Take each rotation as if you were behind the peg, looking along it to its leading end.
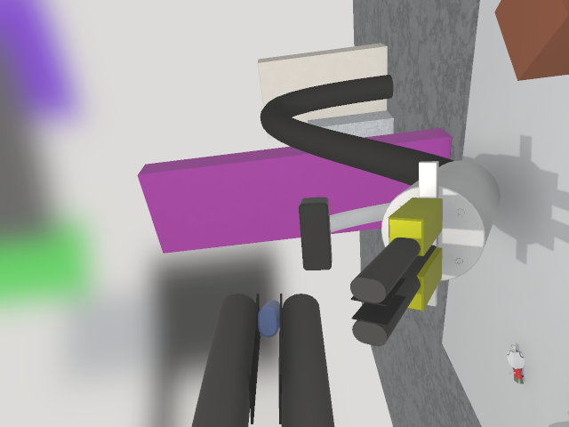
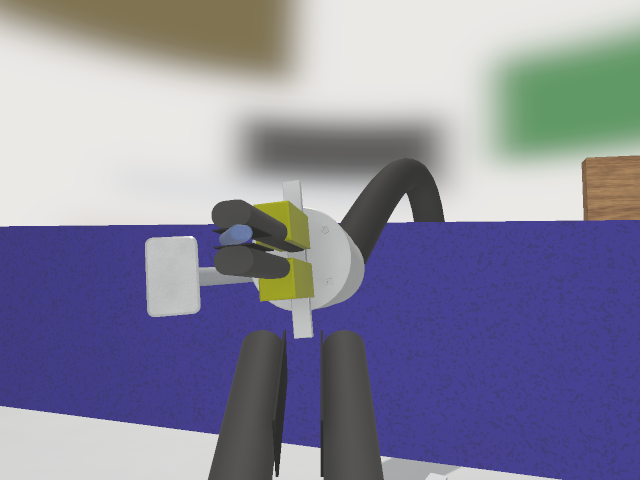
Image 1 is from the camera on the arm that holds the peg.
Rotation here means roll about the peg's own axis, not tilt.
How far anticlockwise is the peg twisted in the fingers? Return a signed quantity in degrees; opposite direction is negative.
6

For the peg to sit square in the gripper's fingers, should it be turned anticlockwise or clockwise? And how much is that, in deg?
6° clockwise
